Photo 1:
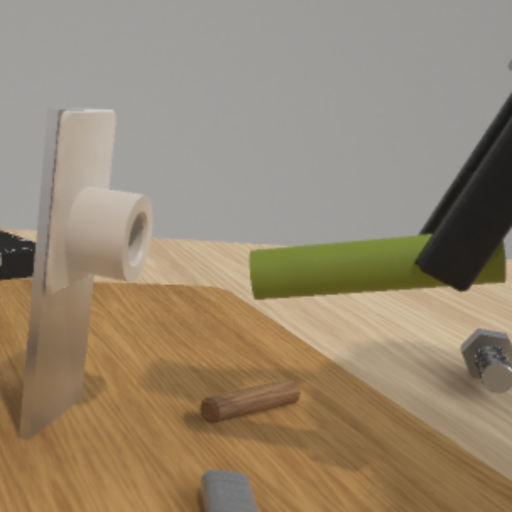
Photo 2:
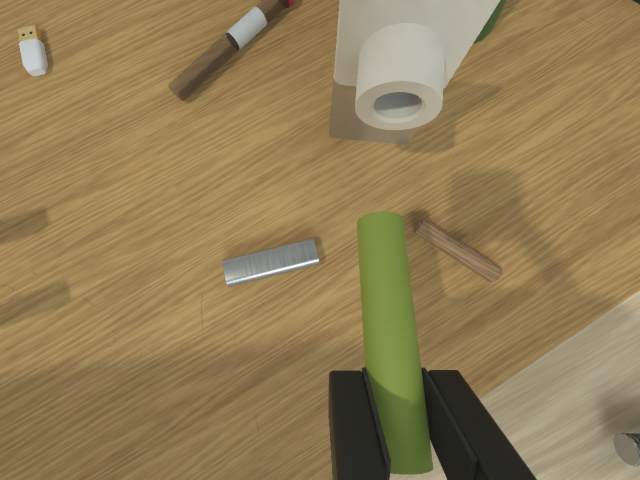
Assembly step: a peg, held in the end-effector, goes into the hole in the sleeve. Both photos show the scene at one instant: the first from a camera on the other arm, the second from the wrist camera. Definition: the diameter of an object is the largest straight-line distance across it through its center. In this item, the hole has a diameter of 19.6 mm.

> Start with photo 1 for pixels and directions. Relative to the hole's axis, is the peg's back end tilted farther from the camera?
yes

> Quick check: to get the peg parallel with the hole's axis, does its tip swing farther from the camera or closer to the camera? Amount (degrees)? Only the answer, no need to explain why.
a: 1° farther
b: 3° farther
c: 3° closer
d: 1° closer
b

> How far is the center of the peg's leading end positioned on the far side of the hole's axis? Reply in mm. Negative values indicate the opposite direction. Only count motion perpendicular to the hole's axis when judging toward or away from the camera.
-1.9

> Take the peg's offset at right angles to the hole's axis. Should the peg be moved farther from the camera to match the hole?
Yes
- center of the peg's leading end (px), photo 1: [253, 275]
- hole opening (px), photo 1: [138, 238]
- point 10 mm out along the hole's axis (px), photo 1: [162, 243]
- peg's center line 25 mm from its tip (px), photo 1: [323, 269]
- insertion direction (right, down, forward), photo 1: [-0.90, -0.17, 0.39]
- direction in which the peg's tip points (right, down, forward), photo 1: [-0.93, 0.09, 0.35]
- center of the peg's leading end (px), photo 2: [379, 222]
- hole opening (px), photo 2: [397, 108]
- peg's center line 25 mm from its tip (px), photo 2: [385, 281]
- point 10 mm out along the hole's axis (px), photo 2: [395, 131]
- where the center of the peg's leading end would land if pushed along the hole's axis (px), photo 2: [386, 115]
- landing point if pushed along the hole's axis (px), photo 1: [134, 253]

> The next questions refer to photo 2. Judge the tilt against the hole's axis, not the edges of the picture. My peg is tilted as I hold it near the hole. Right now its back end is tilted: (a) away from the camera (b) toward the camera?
b
